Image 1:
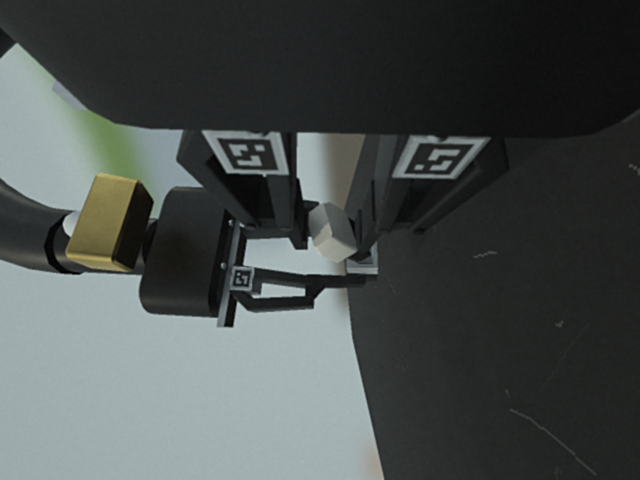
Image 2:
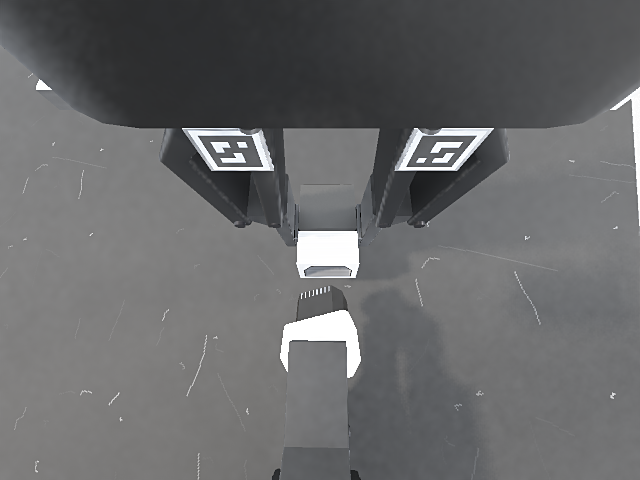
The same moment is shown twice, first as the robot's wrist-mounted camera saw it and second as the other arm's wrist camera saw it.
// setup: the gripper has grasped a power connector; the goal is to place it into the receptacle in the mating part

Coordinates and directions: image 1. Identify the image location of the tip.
(357, 244)
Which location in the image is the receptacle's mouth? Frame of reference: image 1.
(361, 246)
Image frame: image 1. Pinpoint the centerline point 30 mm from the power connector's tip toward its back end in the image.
(328, 229)
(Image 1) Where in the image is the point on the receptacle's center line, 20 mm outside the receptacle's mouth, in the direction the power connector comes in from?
(360, 236)
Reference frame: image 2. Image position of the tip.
(320, 298)
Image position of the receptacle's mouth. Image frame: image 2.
(327, 271)
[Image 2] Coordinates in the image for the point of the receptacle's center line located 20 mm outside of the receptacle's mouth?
(328, 308)
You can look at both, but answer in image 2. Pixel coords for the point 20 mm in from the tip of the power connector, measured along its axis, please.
(320, 331)
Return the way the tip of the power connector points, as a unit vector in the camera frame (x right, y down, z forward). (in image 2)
[-0.01, -0.56, 0.83]
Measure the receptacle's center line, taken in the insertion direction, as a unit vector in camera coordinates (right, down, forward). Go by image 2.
[0.00, -0.89, 0.45]
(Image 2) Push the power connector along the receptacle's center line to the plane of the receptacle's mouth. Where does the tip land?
(320, 270)
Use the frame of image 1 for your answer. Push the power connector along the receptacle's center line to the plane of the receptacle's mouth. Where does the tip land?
(358, 251)
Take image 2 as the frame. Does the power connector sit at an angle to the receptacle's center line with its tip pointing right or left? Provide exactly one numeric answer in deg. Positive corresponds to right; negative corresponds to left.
-1
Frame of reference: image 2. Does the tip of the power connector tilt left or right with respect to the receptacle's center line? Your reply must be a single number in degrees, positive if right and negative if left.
-1
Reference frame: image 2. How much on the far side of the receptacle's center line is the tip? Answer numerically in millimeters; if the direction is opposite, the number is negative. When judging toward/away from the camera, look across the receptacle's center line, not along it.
-2.1
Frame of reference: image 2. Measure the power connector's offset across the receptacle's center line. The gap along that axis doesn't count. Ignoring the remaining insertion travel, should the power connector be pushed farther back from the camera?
Yes.
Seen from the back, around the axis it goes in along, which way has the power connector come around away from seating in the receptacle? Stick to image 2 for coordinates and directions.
Counterclockwise
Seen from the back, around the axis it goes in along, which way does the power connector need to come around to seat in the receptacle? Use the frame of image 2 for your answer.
Clockwise
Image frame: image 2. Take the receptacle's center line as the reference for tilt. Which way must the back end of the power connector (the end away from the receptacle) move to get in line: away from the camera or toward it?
Away from the camera
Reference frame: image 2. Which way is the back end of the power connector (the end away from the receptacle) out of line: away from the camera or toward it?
Toward it
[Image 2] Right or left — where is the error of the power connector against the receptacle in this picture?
Left
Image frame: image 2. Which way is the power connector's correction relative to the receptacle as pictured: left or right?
Right
